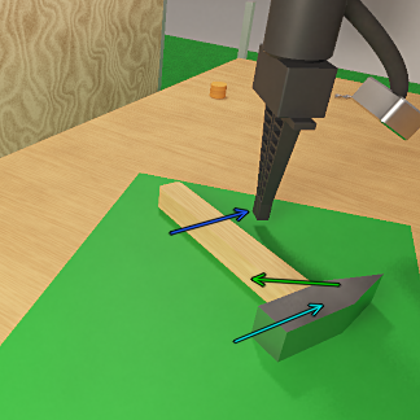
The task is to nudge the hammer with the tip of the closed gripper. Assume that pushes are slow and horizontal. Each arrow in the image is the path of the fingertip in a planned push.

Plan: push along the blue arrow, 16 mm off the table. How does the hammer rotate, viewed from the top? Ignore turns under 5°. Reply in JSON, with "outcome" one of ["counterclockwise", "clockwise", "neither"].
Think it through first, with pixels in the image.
The push goes from (171, 233) to (246, 211).
In the image, it goes mostly right.
The center of mass is at (304, 305).
The push's line passes above the center of mass.
Pushing right, above the center of mass, turns it clockwise.
Answer: {"outcome": "clockwise"}
